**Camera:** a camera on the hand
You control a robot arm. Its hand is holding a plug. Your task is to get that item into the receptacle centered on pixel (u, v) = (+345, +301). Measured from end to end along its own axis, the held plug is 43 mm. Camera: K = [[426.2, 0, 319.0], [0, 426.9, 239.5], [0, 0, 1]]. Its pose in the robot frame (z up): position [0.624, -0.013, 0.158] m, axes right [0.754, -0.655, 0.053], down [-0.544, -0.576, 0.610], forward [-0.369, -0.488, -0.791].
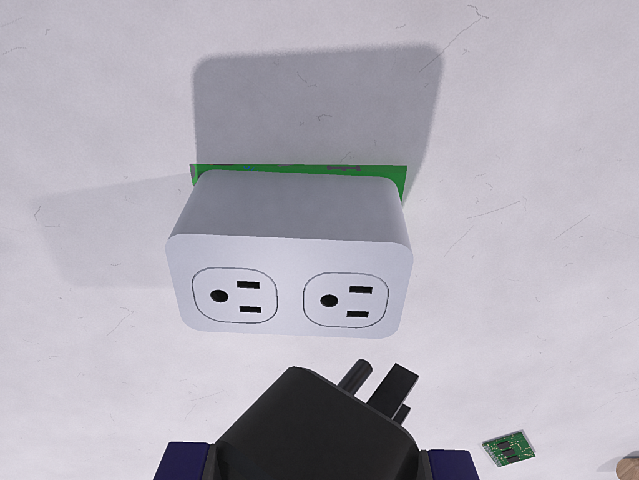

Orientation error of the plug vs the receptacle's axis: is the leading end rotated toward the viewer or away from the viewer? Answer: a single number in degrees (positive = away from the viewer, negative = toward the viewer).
8.5
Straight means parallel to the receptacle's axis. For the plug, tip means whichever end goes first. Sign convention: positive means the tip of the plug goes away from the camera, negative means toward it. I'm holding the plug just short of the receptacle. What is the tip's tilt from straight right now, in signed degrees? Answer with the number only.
8.5
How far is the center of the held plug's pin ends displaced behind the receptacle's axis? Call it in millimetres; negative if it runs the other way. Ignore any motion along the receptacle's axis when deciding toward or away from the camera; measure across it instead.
-18.2
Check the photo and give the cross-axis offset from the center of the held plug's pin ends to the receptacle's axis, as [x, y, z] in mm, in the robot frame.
[-19.0, -8.9, -0.6]
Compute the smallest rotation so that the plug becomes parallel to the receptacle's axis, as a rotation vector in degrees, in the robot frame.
[26, 24, 0]
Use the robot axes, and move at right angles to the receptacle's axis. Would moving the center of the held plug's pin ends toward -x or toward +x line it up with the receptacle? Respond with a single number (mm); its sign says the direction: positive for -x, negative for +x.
19.0
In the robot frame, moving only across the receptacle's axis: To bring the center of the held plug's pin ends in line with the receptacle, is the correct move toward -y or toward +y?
-y
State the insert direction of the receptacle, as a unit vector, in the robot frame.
[0.06, -0.05, -1.00]
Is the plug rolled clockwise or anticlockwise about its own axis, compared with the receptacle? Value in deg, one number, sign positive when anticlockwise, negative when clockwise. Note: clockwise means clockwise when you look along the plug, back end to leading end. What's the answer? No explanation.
1.2
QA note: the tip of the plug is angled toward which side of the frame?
Right
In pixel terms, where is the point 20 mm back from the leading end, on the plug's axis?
[342, 435]
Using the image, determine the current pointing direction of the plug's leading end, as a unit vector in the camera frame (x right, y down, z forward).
[0.59, -0.44, 0.68]
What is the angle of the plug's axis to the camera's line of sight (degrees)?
53.7
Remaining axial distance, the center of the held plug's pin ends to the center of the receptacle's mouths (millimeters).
44.9 mm
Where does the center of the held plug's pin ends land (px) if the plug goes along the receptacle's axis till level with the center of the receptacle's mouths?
[372, 262]
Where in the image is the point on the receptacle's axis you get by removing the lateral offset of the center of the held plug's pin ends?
[348, 416]
